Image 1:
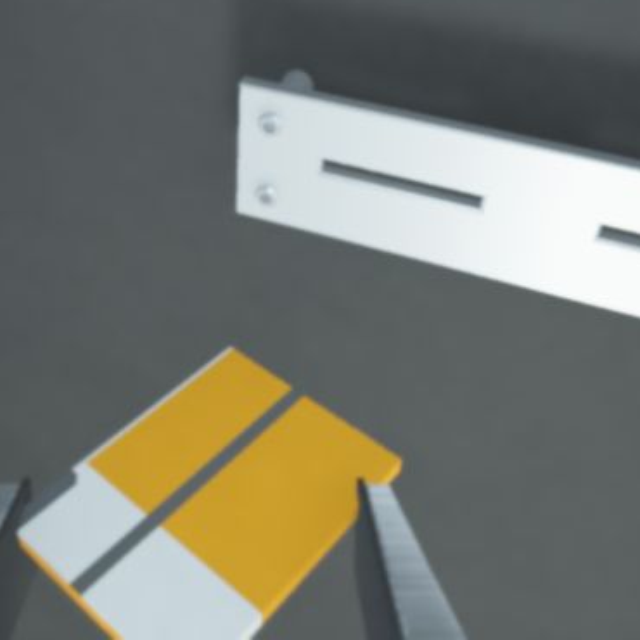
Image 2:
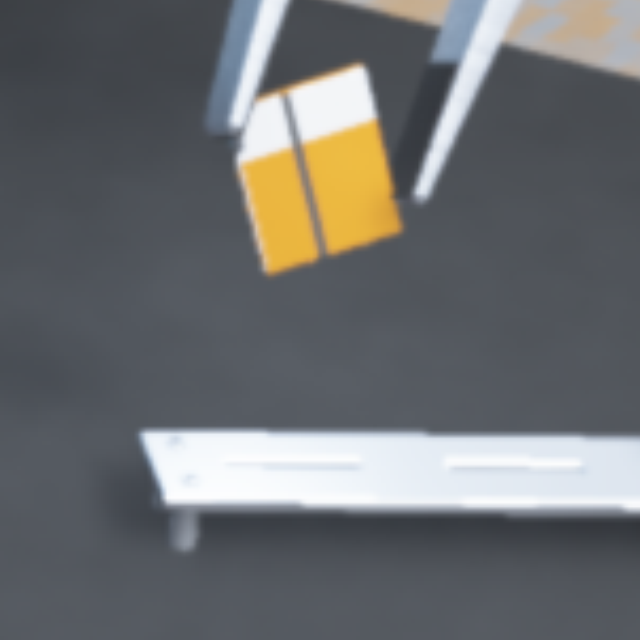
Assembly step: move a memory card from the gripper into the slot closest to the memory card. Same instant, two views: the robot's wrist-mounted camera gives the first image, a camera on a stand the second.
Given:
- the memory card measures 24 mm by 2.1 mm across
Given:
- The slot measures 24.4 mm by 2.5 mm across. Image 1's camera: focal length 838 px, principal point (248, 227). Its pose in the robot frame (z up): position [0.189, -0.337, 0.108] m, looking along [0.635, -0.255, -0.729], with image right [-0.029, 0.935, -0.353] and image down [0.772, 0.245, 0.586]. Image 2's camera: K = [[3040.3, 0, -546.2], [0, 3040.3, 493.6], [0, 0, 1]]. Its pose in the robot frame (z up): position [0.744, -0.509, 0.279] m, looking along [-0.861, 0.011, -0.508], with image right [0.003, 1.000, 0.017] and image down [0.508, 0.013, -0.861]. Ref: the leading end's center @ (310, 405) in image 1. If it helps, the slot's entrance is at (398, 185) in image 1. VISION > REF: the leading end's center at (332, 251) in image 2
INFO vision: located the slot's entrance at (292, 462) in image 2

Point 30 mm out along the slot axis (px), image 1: (344, 319)
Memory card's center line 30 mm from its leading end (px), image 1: (105, 592)
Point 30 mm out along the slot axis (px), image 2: (319, 316)
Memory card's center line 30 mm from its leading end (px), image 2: (295, 99)
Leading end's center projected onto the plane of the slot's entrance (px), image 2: (293, 465)
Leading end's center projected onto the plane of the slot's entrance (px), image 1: (397, 190)
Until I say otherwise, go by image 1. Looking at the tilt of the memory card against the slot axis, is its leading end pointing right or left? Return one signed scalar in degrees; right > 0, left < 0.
21
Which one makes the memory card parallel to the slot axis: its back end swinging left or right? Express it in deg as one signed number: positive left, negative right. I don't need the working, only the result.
-21
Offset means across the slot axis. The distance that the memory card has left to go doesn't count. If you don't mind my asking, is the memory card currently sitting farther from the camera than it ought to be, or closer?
farther
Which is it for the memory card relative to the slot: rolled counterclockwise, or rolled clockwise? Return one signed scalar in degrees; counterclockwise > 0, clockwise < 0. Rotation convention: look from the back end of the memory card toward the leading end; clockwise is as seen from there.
1
